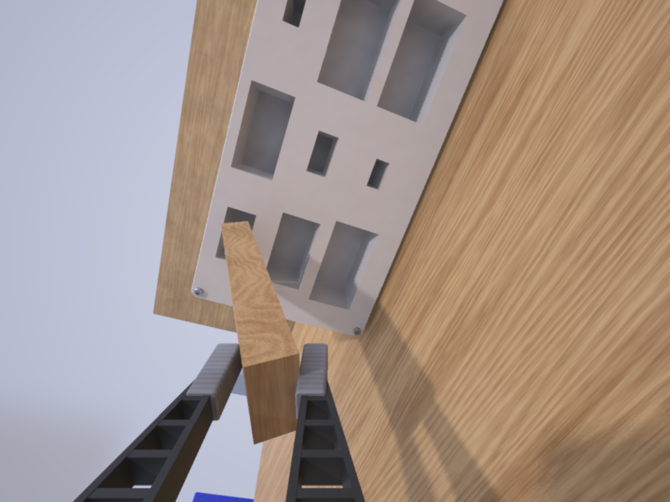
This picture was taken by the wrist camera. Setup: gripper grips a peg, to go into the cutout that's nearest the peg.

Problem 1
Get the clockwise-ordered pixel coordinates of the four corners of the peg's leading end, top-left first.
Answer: (220, 223), (248, 221), (252, 268), (227, 272)
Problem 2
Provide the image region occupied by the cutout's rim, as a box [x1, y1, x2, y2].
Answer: [215, 206, 256, 264]
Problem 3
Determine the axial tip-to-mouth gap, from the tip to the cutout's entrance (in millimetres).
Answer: 14.0 mm
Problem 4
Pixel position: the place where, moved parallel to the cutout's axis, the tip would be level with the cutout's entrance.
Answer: (241, 241)
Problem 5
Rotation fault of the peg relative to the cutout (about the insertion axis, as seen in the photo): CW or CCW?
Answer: CCW
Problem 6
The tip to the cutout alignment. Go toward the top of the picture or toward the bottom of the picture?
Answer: Up
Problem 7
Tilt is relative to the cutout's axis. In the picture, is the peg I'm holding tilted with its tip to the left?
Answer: Yes
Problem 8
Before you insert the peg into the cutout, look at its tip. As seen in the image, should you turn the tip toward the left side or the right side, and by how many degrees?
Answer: The right side, 16 degrees
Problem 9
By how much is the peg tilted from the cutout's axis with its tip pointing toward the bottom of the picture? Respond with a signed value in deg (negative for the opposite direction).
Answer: -7
